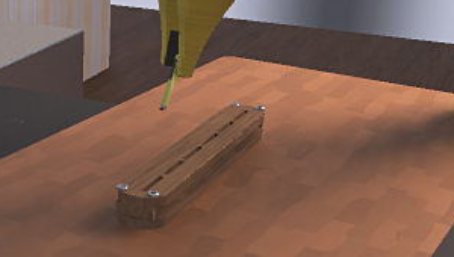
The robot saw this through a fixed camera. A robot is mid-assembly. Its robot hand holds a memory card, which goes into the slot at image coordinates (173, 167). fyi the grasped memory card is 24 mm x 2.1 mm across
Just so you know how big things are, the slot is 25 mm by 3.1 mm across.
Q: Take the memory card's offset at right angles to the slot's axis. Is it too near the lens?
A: No
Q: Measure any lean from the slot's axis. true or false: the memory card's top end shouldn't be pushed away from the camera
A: true
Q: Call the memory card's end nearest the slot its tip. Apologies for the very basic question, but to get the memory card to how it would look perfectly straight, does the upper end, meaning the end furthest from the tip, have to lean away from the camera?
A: No
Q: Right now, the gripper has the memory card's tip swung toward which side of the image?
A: Left
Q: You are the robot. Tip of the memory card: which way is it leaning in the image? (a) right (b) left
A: b
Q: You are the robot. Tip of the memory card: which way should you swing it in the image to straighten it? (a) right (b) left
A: a
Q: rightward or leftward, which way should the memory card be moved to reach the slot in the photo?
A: rightward
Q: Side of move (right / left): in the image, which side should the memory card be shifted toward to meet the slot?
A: Right
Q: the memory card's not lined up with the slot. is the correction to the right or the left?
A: to the right
